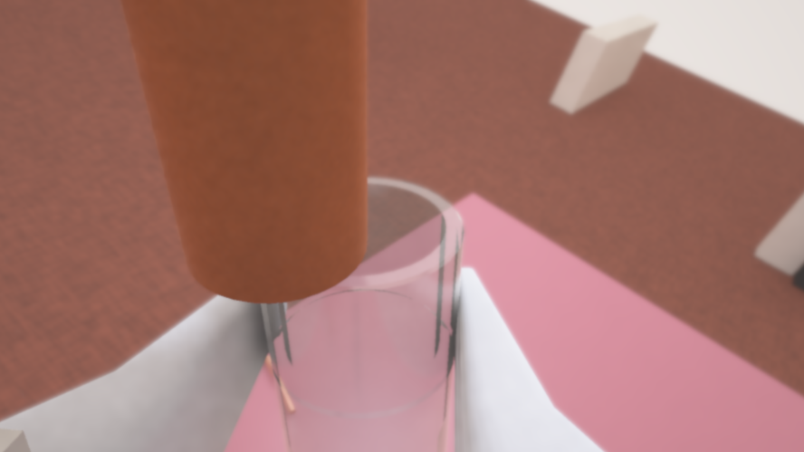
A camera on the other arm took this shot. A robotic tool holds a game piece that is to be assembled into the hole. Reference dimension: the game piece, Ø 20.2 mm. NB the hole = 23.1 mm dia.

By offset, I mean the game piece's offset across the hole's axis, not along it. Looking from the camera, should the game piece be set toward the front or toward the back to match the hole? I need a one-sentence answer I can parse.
It should be set toward the back.
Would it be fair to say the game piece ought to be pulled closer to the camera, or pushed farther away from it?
pushed
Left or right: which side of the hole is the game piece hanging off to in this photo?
left
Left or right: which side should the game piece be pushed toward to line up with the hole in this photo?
right
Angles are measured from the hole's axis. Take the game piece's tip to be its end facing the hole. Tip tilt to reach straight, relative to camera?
4° toward the camera.
